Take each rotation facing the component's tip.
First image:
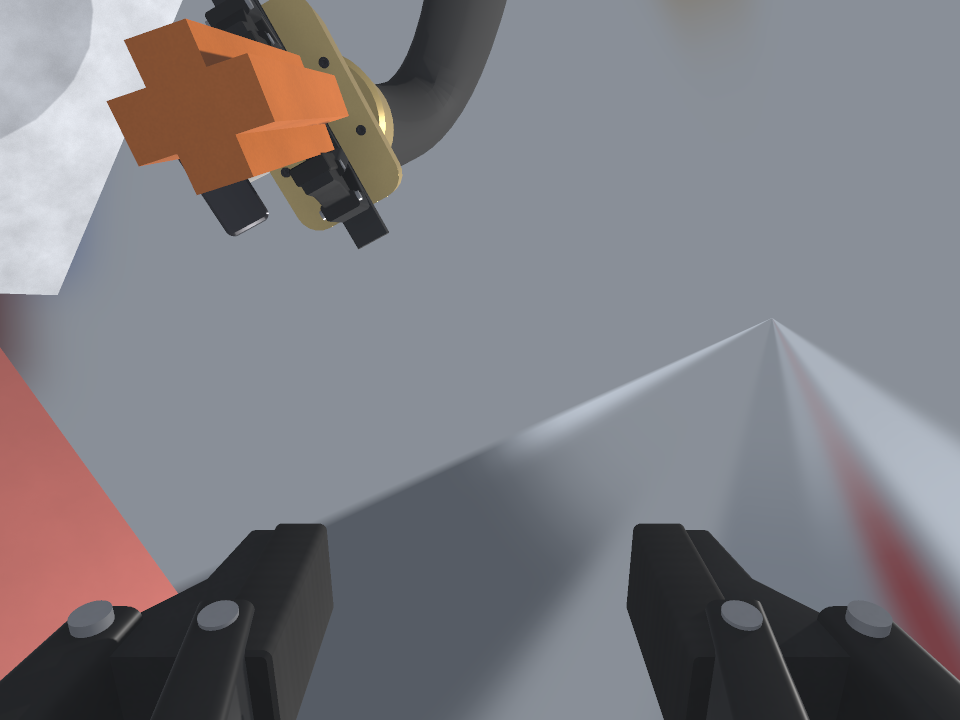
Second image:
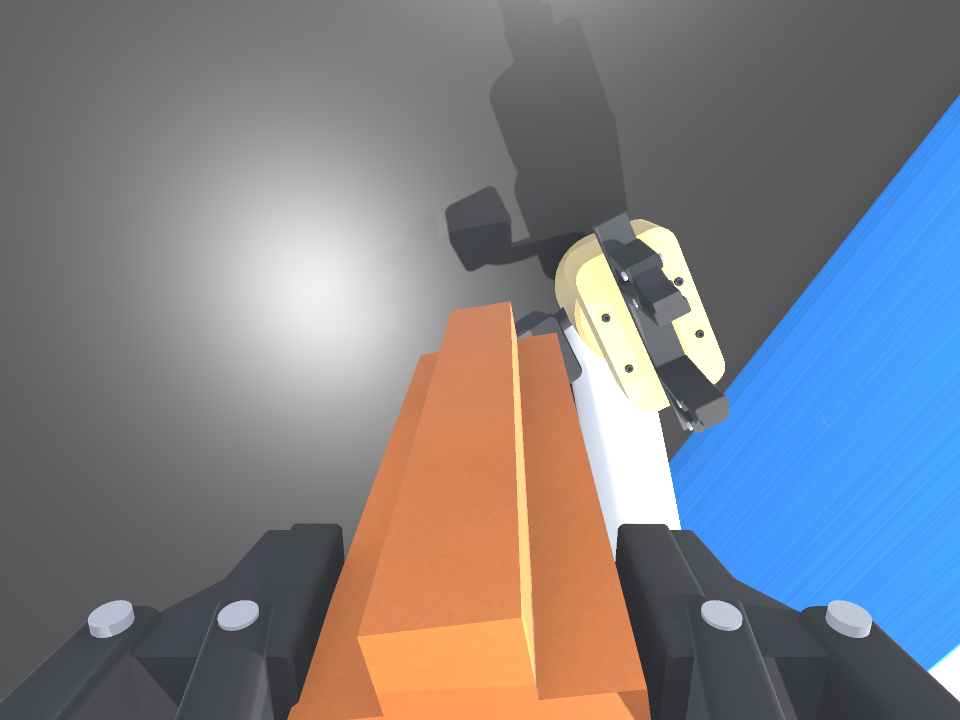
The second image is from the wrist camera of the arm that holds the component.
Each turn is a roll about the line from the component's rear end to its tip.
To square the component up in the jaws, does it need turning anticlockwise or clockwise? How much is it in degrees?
11 degrees anticlockwise
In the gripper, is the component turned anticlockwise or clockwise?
Clockwise
